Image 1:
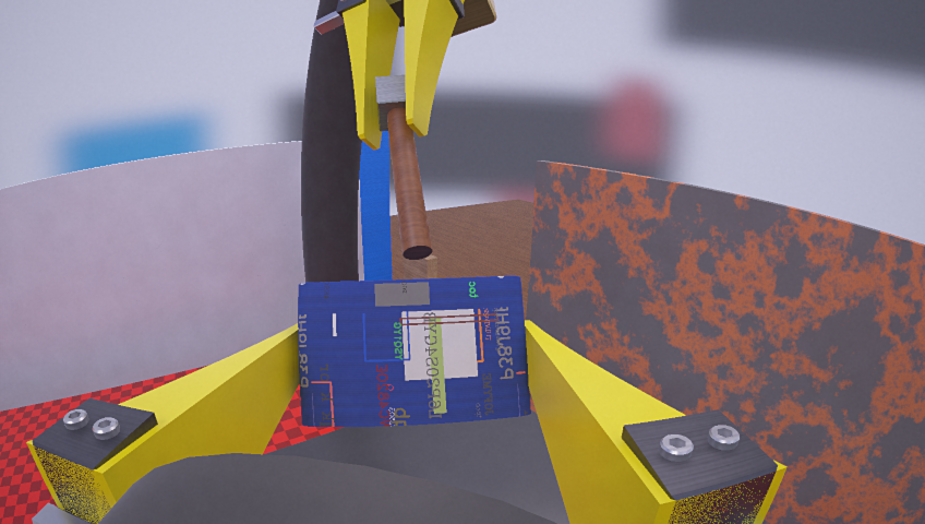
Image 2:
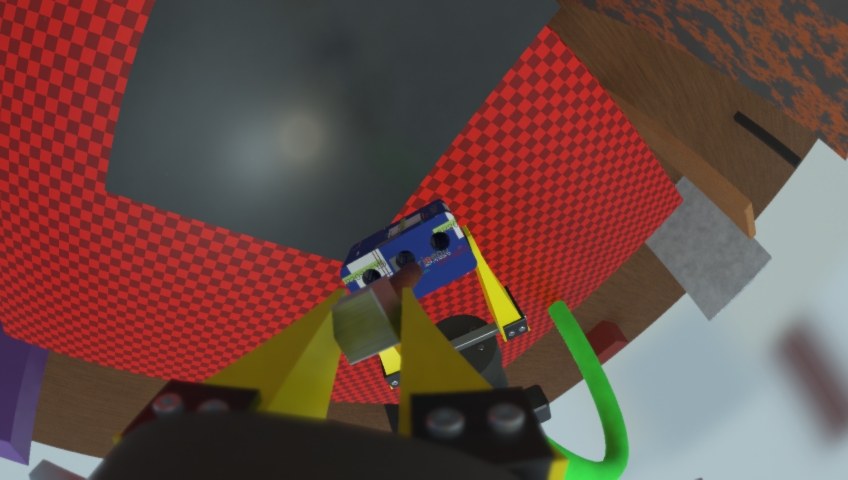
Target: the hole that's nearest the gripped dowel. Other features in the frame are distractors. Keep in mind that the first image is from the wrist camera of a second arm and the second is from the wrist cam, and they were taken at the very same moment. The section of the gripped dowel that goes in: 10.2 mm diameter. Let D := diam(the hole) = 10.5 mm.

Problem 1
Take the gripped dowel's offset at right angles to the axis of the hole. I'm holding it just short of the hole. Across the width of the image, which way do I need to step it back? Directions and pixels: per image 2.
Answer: To the left.

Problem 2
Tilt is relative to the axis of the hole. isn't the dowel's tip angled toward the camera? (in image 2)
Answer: no

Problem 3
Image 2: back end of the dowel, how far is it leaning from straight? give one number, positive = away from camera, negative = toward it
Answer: -9°

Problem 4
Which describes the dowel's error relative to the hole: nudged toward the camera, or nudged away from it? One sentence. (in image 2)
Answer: It's nudged away from the camera.

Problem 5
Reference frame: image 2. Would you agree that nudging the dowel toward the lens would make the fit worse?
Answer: No

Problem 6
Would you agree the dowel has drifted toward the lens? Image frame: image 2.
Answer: No

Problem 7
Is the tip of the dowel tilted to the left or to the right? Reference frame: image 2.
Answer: The tip is tilted to the right.

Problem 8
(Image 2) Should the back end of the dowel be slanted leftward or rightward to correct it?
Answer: It should be slanted rightward.
